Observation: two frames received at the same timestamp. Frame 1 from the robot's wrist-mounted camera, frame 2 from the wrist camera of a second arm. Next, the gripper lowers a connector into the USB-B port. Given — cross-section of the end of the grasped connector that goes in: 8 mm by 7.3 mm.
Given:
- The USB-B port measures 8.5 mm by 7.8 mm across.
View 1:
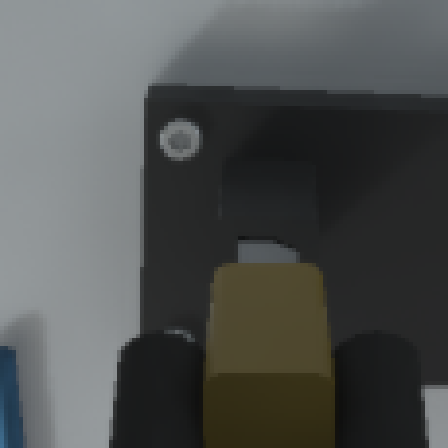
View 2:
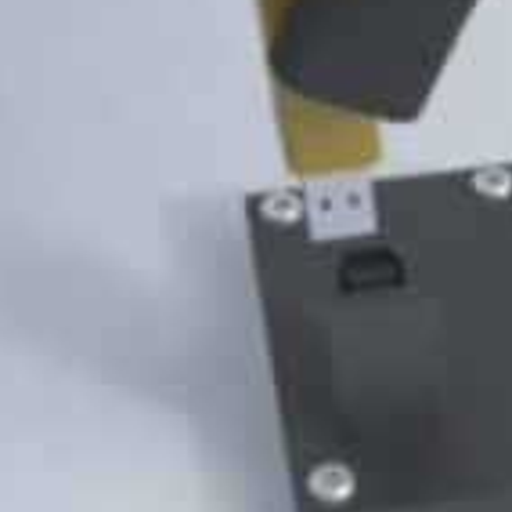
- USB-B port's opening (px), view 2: (370, 269)
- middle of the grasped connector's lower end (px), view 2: (340, 218)
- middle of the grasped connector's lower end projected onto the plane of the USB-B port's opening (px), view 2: (347, 271)
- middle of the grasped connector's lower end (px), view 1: (268, 272)
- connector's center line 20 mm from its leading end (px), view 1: (268, 339)

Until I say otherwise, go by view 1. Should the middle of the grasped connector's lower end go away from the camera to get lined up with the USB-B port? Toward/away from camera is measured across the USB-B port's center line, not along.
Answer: yes

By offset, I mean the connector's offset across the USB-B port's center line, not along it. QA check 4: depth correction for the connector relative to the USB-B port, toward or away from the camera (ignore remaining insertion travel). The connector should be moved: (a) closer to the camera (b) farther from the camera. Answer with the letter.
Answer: b
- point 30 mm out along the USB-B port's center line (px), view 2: (344, 76)
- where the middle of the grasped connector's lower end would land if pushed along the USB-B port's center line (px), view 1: (268, 247)
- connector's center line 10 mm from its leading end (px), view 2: (330, 154)

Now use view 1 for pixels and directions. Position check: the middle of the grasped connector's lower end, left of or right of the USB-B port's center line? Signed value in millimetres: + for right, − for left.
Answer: 0
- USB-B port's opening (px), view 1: (266, 268)
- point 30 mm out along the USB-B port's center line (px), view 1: (266, 368)
